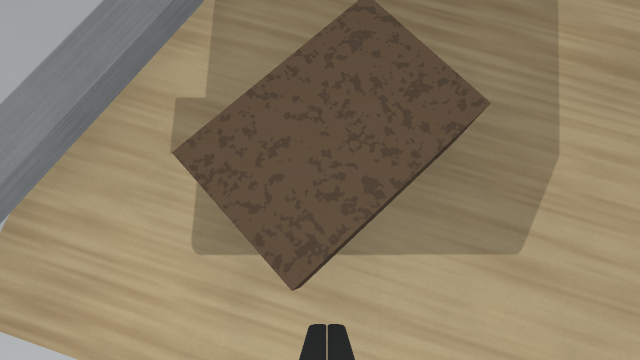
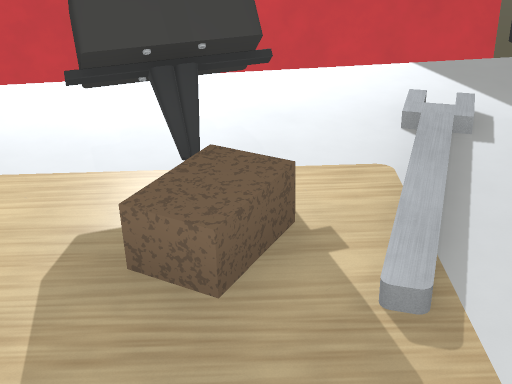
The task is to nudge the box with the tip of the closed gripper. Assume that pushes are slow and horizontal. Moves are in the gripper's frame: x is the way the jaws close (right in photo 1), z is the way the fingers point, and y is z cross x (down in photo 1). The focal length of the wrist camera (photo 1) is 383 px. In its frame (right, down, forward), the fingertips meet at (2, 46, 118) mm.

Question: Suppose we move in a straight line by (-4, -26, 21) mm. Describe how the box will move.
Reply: It slides, and turns clockwise by about 15° (seen from above).
